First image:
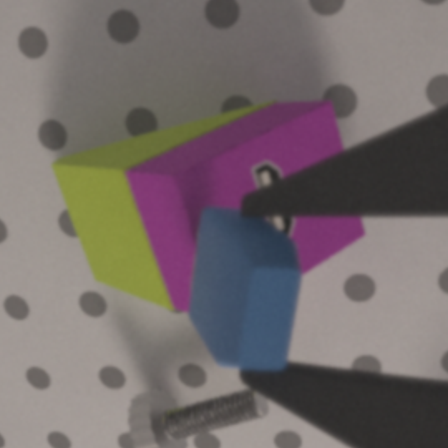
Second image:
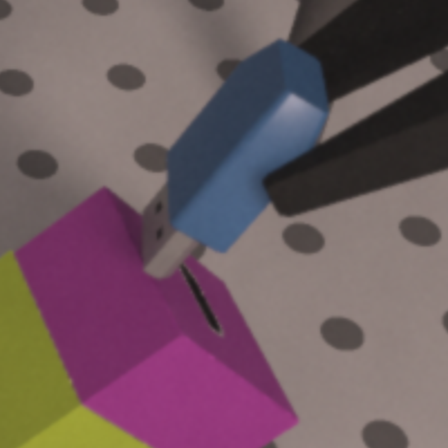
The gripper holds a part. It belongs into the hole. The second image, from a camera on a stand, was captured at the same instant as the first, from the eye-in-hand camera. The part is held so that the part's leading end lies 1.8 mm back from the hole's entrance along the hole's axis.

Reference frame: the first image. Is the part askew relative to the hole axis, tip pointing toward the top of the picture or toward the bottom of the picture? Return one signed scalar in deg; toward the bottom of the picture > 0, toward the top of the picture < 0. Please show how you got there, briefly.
Tip at (208, 249)
30 mm back along its center line: (264, 313)
If it were straight, that would be at (332, 278)
The difference has a component of 43.5 px toward the bottom of the picture
At about 7.57 px/mm, that's 43.5 / 7.57 = 5.7 mm
Its tail end leans asin(5.7 / 30) = 11° that way, so its tip points toward the top of the picture
So: -11

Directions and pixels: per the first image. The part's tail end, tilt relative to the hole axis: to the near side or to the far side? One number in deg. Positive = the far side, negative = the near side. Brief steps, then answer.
Tip at (208, 249)
30 mm back along its center line: (264, 313)
If it were straight, that would be at (332, 278)
The difference has a component of 51.4 px to the near side
At about 5.64 px/mm, that's 51.4 / 5.64 = 9.1 mm
Its tail end leans asin(9.1 / 30) = 18° that way, so its tip points to the far side
So: -18

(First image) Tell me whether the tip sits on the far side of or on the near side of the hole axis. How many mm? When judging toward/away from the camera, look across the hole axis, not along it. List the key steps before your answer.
The first image: tip at (208, 249), hole at (275, 201)
The second image: tip at (154, 248), hole at (198, 295)
Let g be the gap along the axis, d the offset away from the first image's camera, and s the offset downward in the first image
s ≈ 10.1 mm
In the first image it looks -10.1 mm out along the axis: 0.63 g + 0.77 d - 0.05 s = -10.1
In the second image it looks -1.1 mm out along the axis: 0.98 g + 0.08 d - 0.18 s = -1.1
Solving: g = 1.9 mm, d = -14.0 mm
So: Near side, 14.0 mm

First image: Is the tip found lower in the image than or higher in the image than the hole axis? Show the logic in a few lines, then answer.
Tip at (208, 249), hole at (275, 201)
Gap along the axis ≈ 1.8 mm
Pushed straight in, it lands at (202, 248)
Its miss has a component of 58.3 px toward the bottom of the picture
Scale that way ≈ 5.77 px/mm
Offset = 58.3 / 5.77 = 10.1 mm
So: Lower

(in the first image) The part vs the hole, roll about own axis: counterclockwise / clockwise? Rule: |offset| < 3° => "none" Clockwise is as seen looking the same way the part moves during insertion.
Clockwise
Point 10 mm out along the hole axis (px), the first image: (312, 206)
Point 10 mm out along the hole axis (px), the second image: (255, 256)
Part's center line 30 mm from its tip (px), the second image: (291, 89)
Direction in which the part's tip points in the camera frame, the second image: [-0.48, 0.65, 0.59]
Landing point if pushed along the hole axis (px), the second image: (144, 256)

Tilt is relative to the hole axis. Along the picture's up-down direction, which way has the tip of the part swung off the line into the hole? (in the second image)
Downward

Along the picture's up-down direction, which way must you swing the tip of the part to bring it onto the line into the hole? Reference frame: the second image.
Upward

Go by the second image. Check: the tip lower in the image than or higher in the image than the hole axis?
Higher

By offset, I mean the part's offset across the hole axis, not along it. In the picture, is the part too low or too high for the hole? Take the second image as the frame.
It's too high in the picture.
